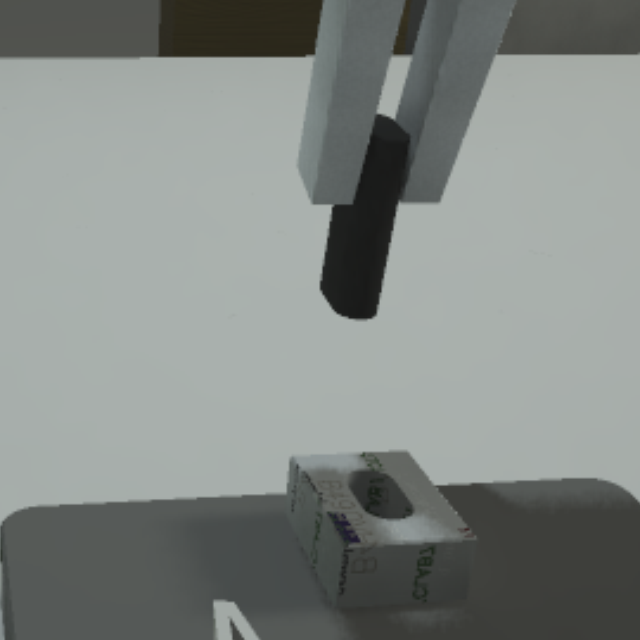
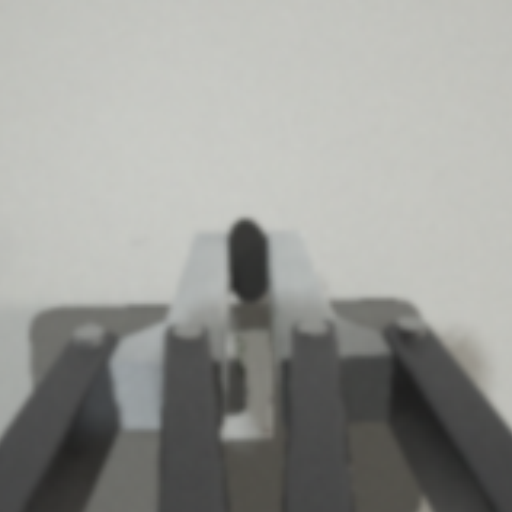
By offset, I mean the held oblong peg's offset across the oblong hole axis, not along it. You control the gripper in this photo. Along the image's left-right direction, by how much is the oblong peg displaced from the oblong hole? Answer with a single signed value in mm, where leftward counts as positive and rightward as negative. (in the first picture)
+9.7 mm

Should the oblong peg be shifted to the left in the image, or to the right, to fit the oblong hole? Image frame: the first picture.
It should be shifted to the right.

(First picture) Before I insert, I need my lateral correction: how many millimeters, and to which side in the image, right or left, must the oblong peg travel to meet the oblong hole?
9.7 mm, right

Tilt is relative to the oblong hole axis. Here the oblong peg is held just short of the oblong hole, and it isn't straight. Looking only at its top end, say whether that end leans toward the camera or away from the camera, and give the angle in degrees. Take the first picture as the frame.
Toward the camera, 5°

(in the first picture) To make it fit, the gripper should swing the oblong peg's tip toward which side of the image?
Right

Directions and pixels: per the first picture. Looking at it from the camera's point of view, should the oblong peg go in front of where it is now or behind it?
front

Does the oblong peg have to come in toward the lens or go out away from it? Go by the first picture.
in

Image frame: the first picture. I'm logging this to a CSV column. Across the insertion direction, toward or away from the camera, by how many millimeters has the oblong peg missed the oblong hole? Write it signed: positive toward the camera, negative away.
-37.6
